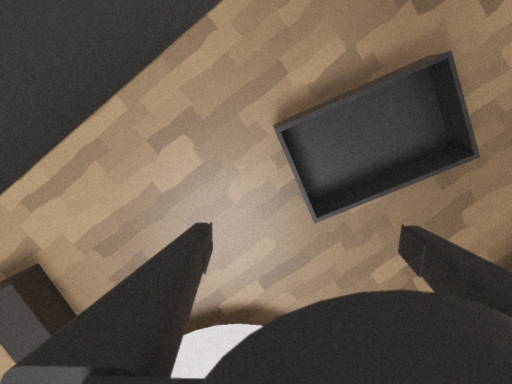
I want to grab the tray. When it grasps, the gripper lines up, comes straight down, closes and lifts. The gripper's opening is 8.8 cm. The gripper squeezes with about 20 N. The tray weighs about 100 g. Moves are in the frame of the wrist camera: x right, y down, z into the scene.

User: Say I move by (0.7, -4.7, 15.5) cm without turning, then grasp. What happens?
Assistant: It's held firmly, and lifts cleanly.
